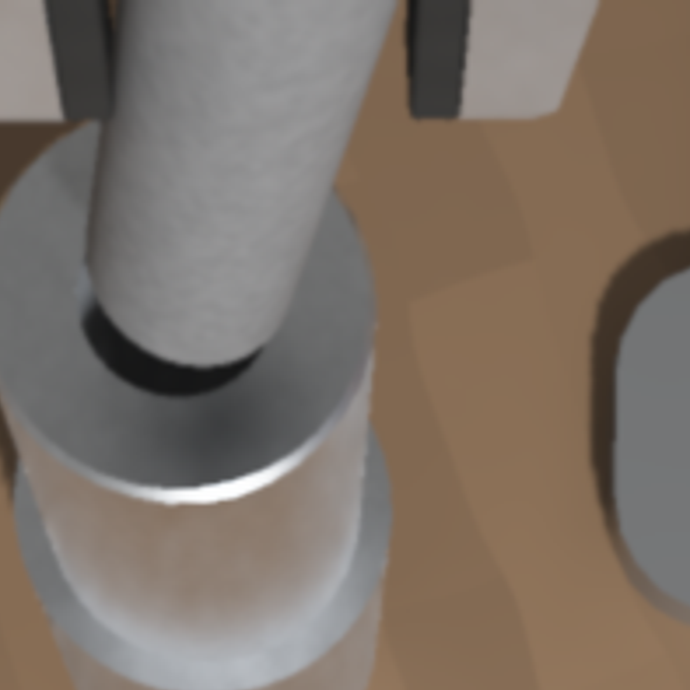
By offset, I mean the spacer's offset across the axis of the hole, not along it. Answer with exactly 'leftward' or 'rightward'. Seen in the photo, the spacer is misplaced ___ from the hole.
rightward
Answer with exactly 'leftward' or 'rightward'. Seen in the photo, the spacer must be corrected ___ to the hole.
leftward
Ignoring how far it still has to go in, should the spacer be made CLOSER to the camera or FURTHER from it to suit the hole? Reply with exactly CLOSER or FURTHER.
FURTHER
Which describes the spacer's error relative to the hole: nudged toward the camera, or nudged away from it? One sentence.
It's nudged toward the camera.
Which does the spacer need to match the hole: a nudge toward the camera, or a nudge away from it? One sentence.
It needs a nudge away from the camera.
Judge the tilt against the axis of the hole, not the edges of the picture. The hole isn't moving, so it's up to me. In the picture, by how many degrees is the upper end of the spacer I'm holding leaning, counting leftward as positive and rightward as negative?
-10.6°
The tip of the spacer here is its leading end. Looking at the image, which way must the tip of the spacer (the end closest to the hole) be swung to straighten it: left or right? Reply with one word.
right
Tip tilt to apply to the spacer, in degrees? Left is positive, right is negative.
-10.6°
